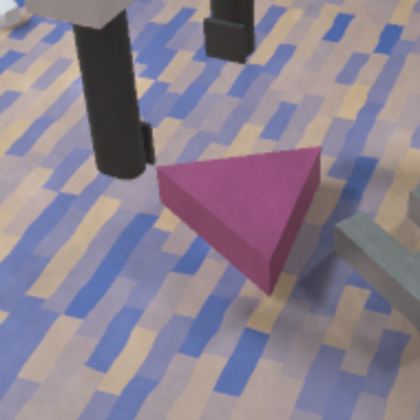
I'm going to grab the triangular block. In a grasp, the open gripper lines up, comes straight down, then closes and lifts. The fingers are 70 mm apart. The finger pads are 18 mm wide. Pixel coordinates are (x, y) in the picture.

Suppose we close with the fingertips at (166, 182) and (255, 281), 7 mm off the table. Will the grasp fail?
Yes
